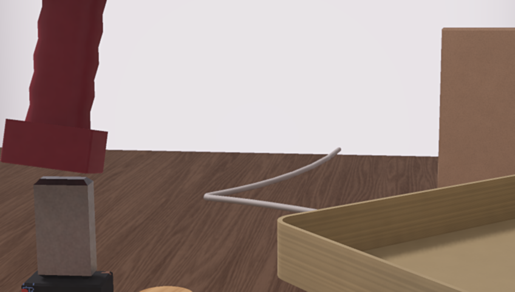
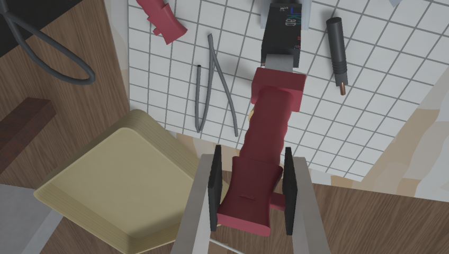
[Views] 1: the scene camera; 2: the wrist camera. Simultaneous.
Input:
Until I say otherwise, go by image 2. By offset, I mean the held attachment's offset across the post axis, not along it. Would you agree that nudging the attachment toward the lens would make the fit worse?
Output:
Yes
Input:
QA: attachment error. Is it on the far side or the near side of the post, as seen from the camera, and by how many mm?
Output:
Near side, 4.0 mm
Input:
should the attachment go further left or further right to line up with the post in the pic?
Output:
further left
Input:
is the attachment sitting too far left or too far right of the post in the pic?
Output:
too far right
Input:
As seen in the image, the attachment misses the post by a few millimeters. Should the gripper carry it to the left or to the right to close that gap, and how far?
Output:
To the left, 1.5 mm
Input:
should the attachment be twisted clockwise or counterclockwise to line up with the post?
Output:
counterclockwise
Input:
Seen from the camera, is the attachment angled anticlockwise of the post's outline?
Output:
No
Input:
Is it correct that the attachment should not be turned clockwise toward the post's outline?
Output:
Yes
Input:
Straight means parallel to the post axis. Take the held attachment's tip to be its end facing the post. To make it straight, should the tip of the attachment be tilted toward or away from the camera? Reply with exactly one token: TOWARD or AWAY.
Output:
AWAY
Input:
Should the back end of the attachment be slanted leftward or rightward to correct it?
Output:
It should be slanted rightward.
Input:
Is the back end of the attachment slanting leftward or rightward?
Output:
It slants leftward.
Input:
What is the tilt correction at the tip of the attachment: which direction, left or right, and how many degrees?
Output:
Left, 6°
